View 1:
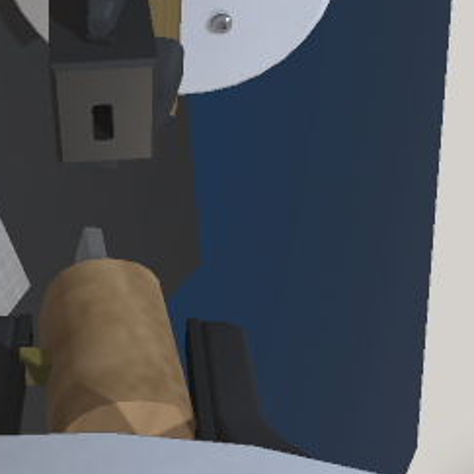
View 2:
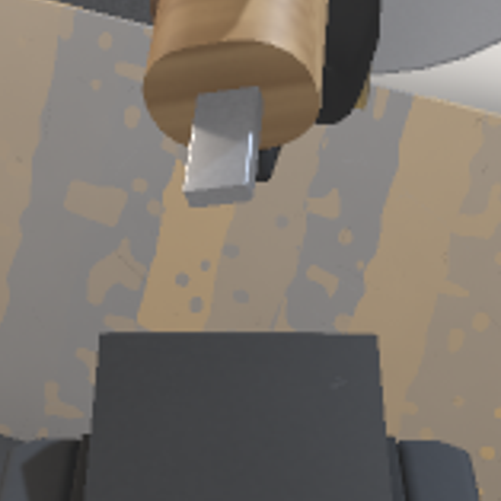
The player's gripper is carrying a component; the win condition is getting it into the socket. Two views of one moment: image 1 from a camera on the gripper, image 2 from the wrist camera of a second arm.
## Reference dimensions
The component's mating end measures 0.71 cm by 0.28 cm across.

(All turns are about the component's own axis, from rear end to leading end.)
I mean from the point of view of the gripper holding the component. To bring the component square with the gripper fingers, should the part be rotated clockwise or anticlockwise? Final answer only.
anticlockwise
